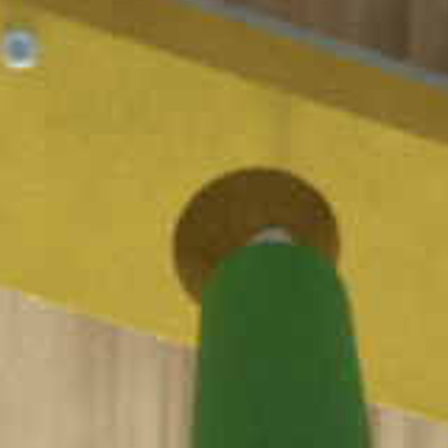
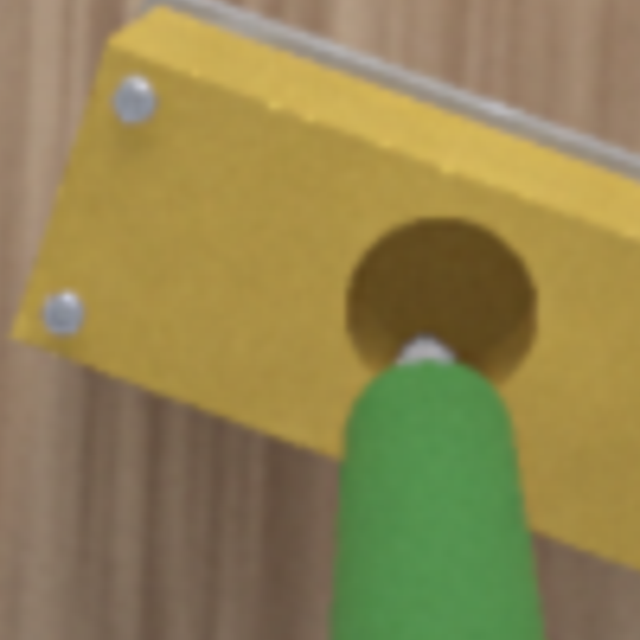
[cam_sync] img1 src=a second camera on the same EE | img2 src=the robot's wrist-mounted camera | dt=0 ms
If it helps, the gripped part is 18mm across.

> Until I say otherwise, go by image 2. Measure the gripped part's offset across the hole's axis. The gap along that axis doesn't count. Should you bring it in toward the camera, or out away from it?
In toward the camera
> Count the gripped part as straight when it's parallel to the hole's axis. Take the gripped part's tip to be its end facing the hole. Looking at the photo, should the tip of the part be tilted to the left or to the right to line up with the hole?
To the right.
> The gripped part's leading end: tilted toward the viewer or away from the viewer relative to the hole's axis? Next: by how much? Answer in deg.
1° toward
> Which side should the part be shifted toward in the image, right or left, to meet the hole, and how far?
Right, 1.2 mm
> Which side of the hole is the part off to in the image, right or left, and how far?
Left, 1.2 mm
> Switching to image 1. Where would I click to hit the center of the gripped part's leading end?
x=271, y=228
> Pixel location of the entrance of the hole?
x=256, y=247
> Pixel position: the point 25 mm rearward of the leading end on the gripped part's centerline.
x=273, y=288
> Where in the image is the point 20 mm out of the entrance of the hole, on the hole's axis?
x=268, y=301
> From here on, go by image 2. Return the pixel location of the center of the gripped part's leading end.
x=424, y=342
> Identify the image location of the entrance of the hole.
x=441, y=311
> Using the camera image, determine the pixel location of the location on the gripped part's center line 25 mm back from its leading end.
x=427, y=412
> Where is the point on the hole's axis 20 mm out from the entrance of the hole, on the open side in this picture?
x=431, y=357
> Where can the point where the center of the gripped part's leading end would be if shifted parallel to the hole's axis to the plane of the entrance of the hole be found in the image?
x=425, y=338
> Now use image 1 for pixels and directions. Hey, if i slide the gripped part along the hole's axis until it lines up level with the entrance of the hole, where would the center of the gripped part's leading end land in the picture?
x=270, y=224
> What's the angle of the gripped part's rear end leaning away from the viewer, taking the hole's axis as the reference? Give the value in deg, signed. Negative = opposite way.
-3
